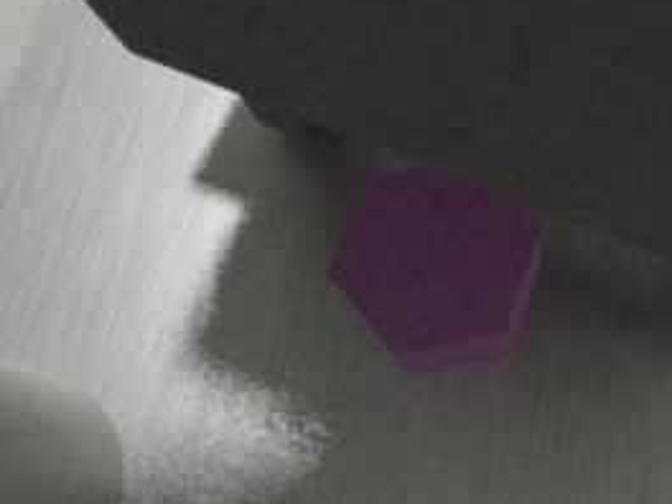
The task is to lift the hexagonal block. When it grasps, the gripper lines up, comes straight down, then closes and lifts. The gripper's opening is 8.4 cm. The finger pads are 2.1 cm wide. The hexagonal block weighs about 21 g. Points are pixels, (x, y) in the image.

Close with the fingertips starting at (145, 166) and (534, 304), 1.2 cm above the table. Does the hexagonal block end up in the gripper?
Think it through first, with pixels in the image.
Way in: clear.
The fingers overlap it by 1.1 cm from their tips.
Width at the pads: 3.3 cm
Once gripped, the pads press on it head-on.
Weight: about 21 g
Center of mass: (440, 268), 0.1 cm horizontally from the middle of where it's gripped
The pads can hold that.
Answer: Yes.
